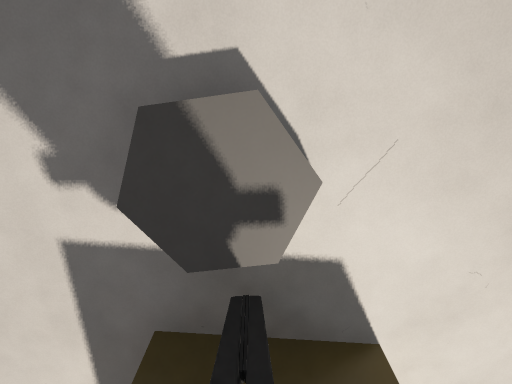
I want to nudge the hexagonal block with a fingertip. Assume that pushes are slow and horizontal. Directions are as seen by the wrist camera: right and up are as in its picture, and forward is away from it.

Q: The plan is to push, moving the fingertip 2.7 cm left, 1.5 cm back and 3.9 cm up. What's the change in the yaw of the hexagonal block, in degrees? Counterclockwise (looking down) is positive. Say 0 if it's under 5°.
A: -20

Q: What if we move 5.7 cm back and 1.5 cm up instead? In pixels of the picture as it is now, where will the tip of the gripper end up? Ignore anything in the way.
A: [238, 341]
